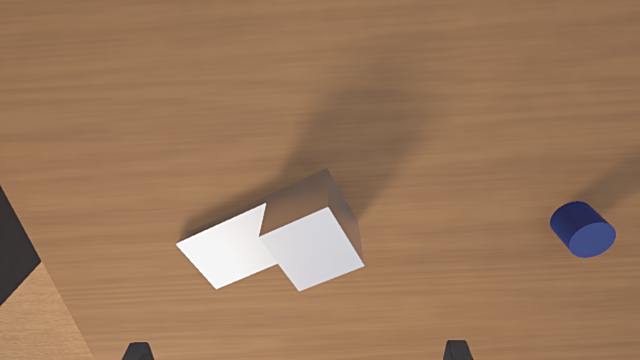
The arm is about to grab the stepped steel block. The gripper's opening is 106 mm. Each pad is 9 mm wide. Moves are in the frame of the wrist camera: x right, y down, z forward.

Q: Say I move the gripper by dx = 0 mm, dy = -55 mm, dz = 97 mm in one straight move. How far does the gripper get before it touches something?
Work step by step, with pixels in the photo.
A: Path of the gripper's tip: (297, 350) to (307, 191)
Height above the table: 145 mm to 34 mm
Nothing is in the way.
Answer: All the way

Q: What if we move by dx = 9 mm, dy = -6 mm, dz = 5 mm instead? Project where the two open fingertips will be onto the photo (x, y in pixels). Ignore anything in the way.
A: (180, 331) and (463, 329)

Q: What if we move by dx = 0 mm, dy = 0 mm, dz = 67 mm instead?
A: (206, 297) and (404, 295)

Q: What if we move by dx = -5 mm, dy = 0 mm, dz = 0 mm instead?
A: (140, 351) and (431, 349)

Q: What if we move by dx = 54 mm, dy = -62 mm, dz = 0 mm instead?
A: (300, 180) and (592, 177)

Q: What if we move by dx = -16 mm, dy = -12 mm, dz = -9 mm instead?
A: (93, 328) and (405, 326)
